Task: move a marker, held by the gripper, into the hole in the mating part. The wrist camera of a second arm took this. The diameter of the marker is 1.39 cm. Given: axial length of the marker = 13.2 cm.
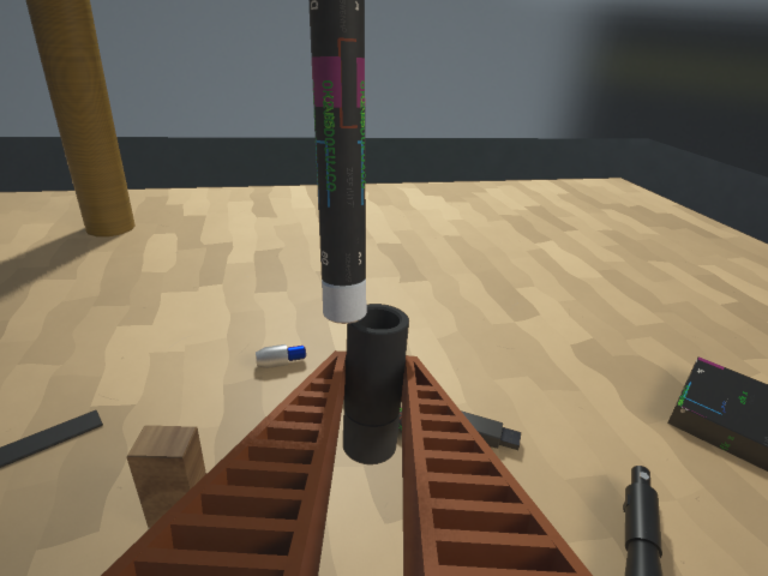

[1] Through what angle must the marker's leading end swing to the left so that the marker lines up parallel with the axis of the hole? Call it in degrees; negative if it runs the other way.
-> 3.3
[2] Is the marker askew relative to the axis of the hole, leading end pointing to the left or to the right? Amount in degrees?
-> 3.3° right
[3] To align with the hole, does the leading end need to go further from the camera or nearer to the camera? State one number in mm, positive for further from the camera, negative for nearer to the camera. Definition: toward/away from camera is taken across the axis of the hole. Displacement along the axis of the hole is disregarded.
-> 4.4
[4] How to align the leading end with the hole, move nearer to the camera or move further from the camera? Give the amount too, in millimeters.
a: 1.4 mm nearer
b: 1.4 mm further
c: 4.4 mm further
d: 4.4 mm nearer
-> c
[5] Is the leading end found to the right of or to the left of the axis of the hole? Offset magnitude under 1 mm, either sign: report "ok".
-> left
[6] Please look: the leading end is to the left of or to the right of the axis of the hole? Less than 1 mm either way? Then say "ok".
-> left
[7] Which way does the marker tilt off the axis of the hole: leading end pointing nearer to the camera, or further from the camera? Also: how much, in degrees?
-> 2.2° nearer
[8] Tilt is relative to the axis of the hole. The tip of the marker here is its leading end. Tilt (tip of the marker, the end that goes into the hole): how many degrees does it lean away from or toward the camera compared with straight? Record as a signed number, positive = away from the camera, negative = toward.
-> -2.2°
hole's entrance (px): (378, 317)
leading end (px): (344, 315)
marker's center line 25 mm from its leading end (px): (342, 241)
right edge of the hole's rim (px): (399, 318)
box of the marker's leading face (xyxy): [326, 307, 363, 323]
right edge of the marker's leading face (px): (363, 315)
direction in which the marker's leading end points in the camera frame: [-0.01, 0.92, 0.39]
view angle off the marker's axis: 63.4°
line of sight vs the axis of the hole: 60.9°
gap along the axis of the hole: 2.6 mm
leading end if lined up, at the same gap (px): (379, 310)
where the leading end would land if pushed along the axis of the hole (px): (344, 322)
